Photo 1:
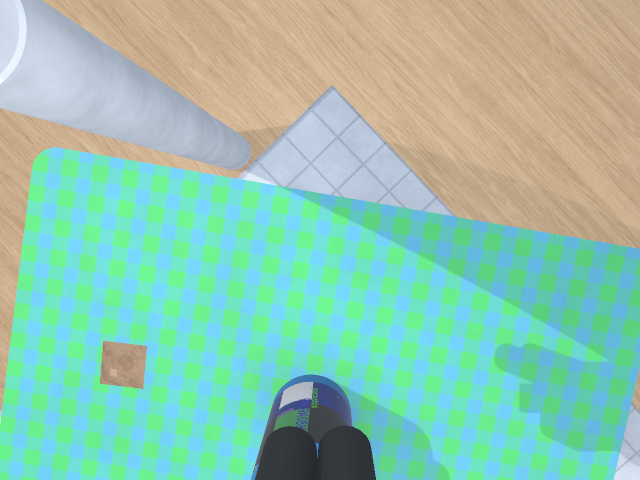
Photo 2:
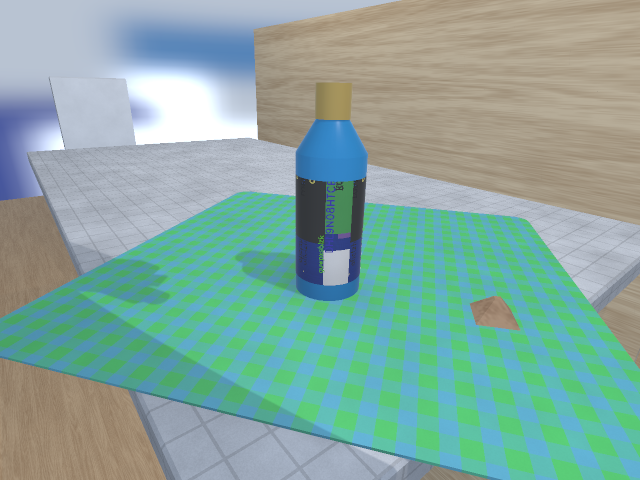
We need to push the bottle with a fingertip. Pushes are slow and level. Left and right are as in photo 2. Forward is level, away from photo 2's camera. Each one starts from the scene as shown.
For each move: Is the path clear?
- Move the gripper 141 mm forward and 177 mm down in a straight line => No
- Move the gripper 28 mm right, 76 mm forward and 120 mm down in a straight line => No
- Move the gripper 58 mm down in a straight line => Yes
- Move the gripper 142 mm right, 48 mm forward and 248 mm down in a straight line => No
